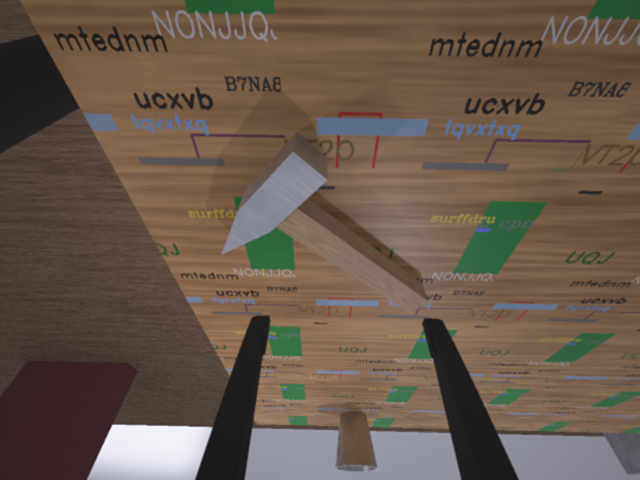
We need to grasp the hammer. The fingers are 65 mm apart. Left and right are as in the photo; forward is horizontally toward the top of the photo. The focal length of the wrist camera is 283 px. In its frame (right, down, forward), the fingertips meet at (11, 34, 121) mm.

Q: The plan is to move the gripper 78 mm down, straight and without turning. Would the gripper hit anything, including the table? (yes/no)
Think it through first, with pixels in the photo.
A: Path of the gripper's tip: (346, 319) to (340, 206)
Height above the table: 96 mm to 17 mm
After 72 mm, a finger hits the hammer at (287, 215).
Answer: yes

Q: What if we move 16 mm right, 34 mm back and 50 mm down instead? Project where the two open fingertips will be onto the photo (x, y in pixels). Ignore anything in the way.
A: (313, 276) and (415, 278)

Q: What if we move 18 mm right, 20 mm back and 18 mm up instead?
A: (312, 380) and (464, 383)

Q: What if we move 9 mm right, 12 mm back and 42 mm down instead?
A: (299, 261) and (415, 263)

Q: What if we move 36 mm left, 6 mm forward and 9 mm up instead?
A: (173, 328) and (339, 330)
